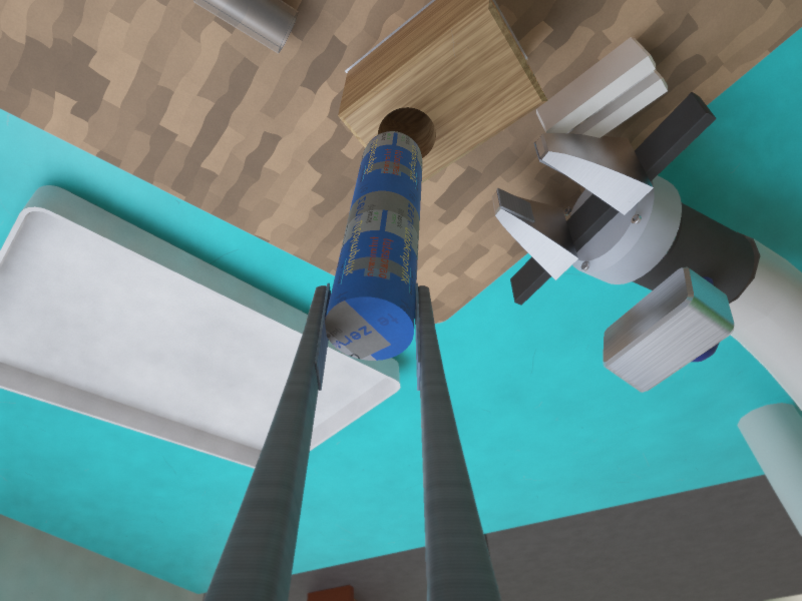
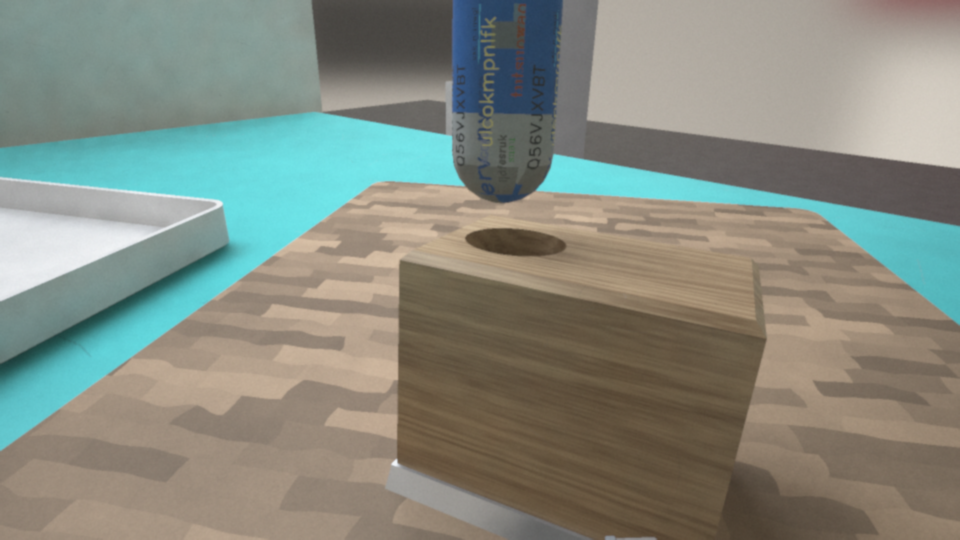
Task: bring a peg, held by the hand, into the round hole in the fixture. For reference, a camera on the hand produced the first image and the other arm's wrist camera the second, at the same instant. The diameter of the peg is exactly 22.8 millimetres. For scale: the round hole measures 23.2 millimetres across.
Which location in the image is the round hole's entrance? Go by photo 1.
(406,136)
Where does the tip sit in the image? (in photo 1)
(394,149)
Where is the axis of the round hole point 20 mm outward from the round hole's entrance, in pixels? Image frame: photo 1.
(407,159)
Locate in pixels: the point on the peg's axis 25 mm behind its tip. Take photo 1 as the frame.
(389,181)
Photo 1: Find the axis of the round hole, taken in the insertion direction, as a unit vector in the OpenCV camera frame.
[0.00, -0.66, 0.75]
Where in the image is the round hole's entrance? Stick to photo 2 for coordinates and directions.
(515,241)
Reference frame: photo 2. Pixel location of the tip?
(500,201)
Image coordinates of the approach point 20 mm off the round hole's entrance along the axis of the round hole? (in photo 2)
(523,152)
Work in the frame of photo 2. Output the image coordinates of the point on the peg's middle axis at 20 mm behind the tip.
(504,110)
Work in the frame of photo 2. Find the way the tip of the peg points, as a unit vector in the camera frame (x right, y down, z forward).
[-0.02, 0.96, 0.29]
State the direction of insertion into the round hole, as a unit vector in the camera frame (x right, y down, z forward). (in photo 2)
[-0.06, 0.94, 0.33]
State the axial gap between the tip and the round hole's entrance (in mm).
8.2
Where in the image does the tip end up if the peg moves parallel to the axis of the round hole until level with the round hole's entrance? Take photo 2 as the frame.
(498,235)
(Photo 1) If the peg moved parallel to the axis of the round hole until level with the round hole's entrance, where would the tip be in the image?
(394,140)
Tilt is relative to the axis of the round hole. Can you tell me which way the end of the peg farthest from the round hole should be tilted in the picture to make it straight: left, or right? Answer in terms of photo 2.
Right
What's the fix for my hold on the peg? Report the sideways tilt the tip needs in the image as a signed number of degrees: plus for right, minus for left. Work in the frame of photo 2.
-2°
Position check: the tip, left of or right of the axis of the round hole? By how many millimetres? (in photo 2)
4.1 mm left
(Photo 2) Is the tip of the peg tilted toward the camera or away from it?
toward
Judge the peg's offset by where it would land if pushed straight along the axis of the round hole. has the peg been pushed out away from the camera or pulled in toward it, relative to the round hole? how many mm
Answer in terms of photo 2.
pushed out away from the camera, 3.4 mm
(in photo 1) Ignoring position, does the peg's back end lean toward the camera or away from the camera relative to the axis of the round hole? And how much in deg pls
1° away
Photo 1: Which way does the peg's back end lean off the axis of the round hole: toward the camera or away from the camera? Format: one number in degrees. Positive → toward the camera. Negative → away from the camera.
-1
